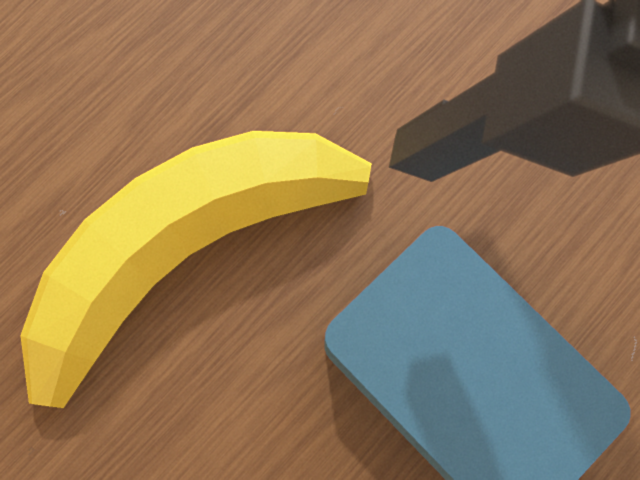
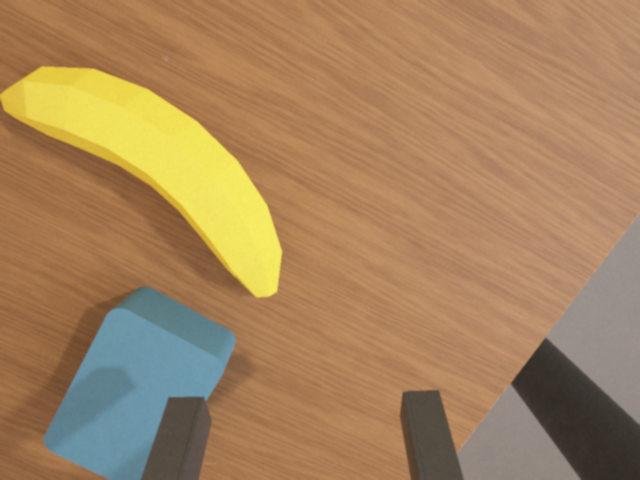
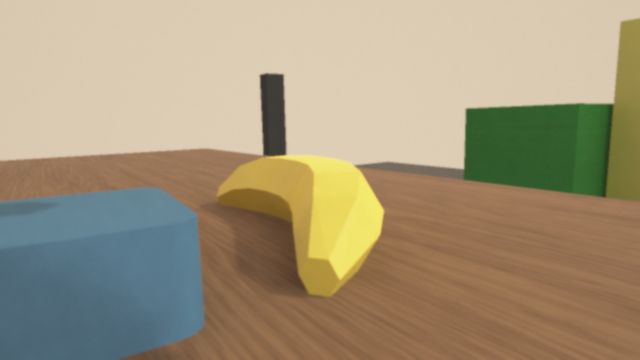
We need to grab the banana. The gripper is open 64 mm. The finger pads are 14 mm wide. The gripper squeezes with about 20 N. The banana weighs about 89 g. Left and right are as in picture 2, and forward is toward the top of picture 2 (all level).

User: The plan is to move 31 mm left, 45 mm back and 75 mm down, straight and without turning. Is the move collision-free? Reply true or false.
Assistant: false

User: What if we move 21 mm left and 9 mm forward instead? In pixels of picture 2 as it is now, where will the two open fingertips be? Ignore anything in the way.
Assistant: [143, 383] and [337, 378]

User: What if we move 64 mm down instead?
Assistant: [244, 321] and [376, 317]
